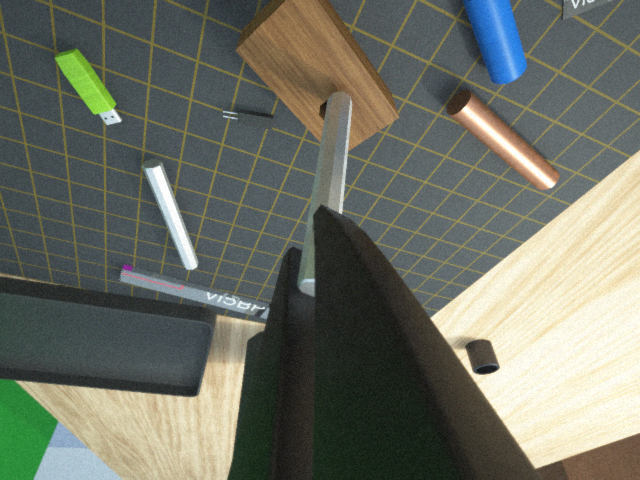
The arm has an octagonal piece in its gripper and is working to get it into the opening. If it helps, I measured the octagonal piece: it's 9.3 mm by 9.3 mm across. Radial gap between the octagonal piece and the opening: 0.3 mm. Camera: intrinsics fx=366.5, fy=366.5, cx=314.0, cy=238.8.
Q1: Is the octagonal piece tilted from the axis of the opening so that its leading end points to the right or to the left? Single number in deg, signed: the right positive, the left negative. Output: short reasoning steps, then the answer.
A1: Leading end at (340, 101)
50 mm back along its center line: (328, 191)
If it were straight, that would be at (349, 180)
The difference has a component of 21.9 px to the left
At about 3.19 px/mm, that's 21.9 / 3.19 = 6.9 mm
Its back end leans asin(6.9 / 50) = 8° that way, so its leading end points to the right
Answer: 8
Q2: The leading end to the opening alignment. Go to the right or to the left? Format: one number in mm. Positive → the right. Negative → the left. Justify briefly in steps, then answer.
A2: Leading end at (340, 101), opening at (331, 111)
Gap along the axis ≈ 3.0 mm
Pushed straight in, it lands at (339, 98)
Its miss has a component of 9.5 px to the right
Scale that way ≈ 2.44 px/mm
Offset = 9.5 / 2.44 = 3.9 mm
Answer: -3.9
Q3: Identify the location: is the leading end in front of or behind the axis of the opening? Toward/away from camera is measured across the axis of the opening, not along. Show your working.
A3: Leading end at (340, 101), opening at (331, 111)
Gap along the axis ≈ 3.0 mm
Pushed straight in, it lands at (339, 98)
Its miss has a component of 12.1 px toward the viewer
Scale that way ≈ 2.28 px/mm
Offset = 12.1 / 2.28 = 5.3 mm
Answer: in front
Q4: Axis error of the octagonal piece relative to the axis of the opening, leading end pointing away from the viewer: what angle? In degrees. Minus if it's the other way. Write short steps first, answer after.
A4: Leading end at (340, 101)
50 mm back along its center line: (328, 191)
If it were straight, that would be at (349, 180)
The difference has a component of 10.3 px away from the viewer
At about 2.48 px/mm, that's 10.3 / 2.48 = 4.2 mm
Its back end leans asin(4.2 / 50) = 5° that way, so its leading end points toward the viewer
Answer: -5
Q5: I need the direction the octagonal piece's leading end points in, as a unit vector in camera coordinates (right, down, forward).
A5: [0.12, -0.80, 0.59]
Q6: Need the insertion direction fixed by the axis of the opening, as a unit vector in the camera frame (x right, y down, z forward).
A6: [-0.01, -0.74, 0.67]
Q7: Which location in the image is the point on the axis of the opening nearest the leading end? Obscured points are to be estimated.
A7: (331, 115)
